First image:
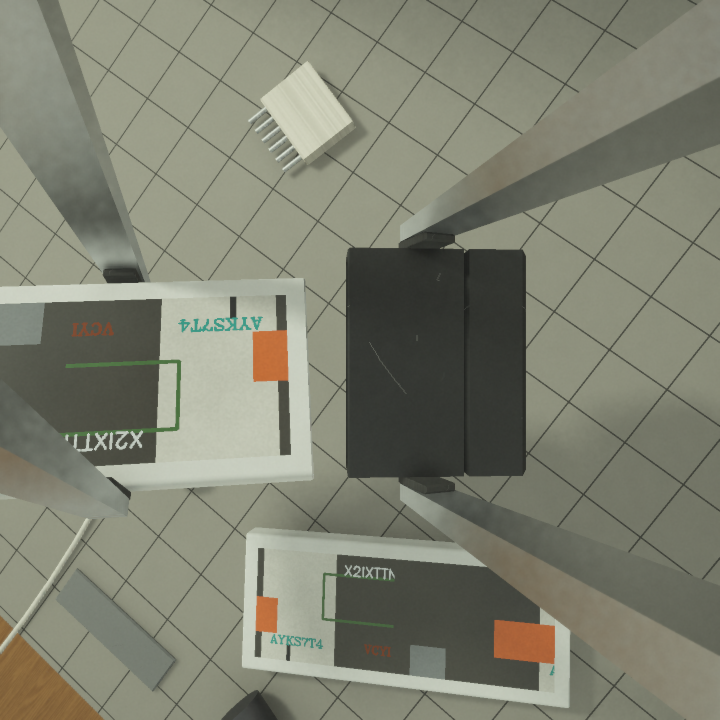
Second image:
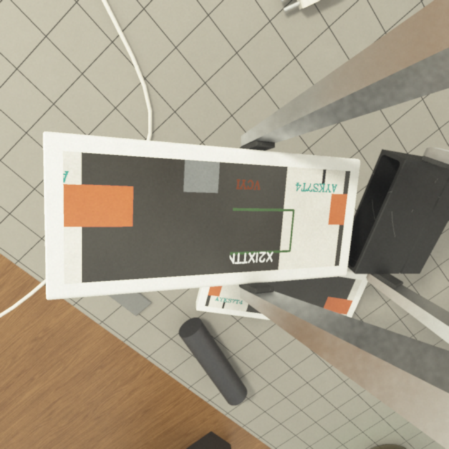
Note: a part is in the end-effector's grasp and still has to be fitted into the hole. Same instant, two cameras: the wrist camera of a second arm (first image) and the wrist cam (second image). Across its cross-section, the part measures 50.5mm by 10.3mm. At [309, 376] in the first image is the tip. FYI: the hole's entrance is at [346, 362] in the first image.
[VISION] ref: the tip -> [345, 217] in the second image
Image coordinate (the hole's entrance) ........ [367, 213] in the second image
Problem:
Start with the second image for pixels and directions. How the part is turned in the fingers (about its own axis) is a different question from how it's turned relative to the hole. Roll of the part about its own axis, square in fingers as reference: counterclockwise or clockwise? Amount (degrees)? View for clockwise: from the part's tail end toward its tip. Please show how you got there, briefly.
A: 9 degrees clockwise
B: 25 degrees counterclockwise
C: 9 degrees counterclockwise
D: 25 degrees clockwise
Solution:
Across its tip, its midline runs from [338, 273] to [352, 159]
Square in the fingers, that would run from [344, 275] to [346, 159]
So it's rolled about 9° clockwise
=> A
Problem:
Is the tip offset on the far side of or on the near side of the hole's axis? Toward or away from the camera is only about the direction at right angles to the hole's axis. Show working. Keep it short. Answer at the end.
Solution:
The second image: tip at [345, 217], hole at [367, 213]
The first image: tip at [309, 376], hole at [346, 362]
Let g be the gap along the axis, d the offset away from the second image's camera, and s the offset downward in the second image
s ≈ 2.4 mm
In the second image it looks 8.7 mm out along the axis: 0.71 g + 0.7 d - 0.01 s = 8.7
In the first image it looks 9.3 mm out along the axis: 1.0 g + 0.03 d - 0.01 s = 9.3
Solving: g = 9.2 mm, d = 3.1 mm
=> far side
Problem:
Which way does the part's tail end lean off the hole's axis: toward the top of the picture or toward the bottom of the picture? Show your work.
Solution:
Tip at [345, 217]
50 mm back along its center line: [242, 217]
If it were straight, that would be at [242, 210]
The difference has a component of 6.9 px toward the bottom of the picture
At about 2.62 px/mm, that's 6.9 / 2.62 = 2.6 mm
Its tail end leans asin(2.6 / 50) = 3° that way, so its tip points toward the top of the picture
=> down
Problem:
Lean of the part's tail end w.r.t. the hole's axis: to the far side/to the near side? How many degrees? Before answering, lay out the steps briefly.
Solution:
If it were straight, the part would be seen about 48° from end-on
It's seen about 48° from end-on
Its tail end leans 48 - 48 = 0°
=> 0 degrees
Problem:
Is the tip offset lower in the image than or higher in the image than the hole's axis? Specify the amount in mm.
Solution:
2.4 mm lower
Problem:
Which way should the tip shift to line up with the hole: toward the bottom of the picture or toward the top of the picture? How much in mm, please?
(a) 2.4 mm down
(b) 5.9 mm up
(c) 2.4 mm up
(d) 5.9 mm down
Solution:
c
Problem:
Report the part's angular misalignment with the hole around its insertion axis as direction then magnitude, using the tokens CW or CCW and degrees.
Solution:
CCW 18
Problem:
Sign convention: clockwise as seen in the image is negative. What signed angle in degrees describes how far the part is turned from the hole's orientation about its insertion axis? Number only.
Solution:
18
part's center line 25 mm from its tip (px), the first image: [207, 380]
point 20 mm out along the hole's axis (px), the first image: [265, 362]
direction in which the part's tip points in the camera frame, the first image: [0.99, -0.04, 0.09]
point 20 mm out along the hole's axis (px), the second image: [330, 210]
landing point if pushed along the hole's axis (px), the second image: [361, 218]
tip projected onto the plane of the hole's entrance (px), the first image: [346, 376]
